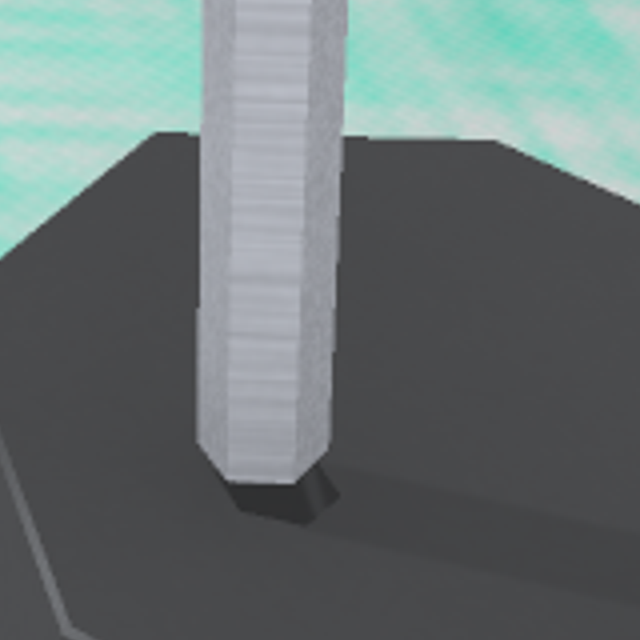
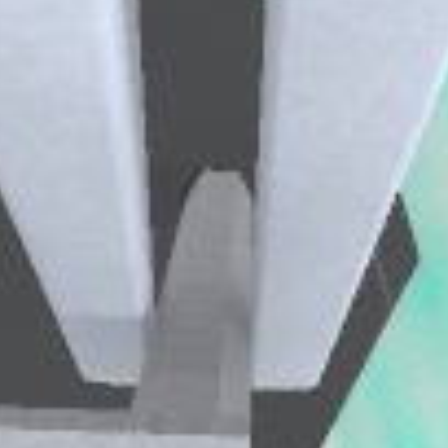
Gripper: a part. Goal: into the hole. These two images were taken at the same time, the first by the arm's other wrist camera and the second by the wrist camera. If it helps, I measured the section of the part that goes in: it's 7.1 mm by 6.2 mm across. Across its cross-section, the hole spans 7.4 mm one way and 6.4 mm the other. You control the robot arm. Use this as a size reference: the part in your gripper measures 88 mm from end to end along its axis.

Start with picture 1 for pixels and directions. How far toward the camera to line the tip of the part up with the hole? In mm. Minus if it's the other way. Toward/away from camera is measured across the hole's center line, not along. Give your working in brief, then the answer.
Picture 1: tip at [262, 451], hole at [275, 481]
Picture 2: tip at [219, 200], hole at [213, 200]
Let g be the gap along the axis, d the offset away from picture 1's camera, and s the offset to the right in picture 1
s ≈ -1.1 mm
In picture 1 it looks 1.3 mm out along the axis: 0.79 g + 0.61 d = 1.3
In picture 2 it looks 0.4 mm across the axis (down is positive): 0.7 d - 0.71 s = 0.4
Solving: g = 2.1 mm, d = -0.5 mm
Final answer: -0.5

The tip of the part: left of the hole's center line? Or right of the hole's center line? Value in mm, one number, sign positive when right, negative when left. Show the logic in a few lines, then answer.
Tip at [262, 451], hole at [275, 481]
Gap along the axis ≈ 2.1 mm
Pushed straight in, it lands at [253, 481]
Its miss has a component of 21.0 px left
Scale that way ≈ 18.29 px/mm
Offset = 21.0 / 18.29 = 1.1 mm
Final answer: -1.1

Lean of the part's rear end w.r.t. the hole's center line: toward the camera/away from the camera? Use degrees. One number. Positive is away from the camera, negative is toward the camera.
-3

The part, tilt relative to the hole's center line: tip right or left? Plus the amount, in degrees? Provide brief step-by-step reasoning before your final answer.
Tip at [262, 451]
20 mm back along its center line: [271, 134]
If it were straight, that would be at [357, 143]
The difference has a component of 84.2 px left
At about 19.9 px/mm, that's 84.2 / 19.9 = 4.2 mm
Its rear end leans asin(4.2 / 20) = 12° that way, so its tip points right
Final answer: right, 12 deg
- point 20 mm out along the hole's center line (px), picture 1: [370, 179]
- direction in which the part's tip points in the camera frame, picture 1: [-0.02, 0.89, 0.46]
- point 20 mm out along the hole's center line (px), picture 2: [162, 238]
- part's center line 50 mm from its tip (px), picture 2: [203, 317]
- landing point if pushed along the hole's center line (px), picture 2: [224, 197]

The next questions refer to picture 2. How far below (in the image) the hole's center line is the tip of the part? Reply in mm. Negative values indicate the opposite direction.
-0.4
